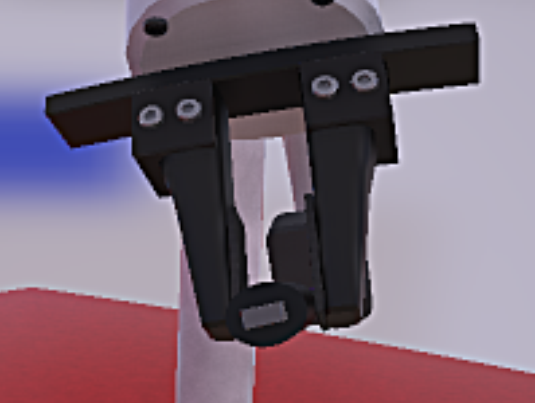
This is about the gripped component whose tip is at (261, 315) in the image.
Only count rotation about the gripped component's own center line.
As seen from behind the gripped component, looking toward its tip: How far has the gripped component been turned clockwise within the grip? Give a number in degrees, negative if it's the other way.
+6
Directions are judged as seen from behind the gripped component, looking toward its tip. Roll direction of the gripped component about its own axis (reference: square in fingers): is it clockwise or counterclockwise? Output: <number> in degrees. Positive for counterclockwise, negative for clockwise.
-6
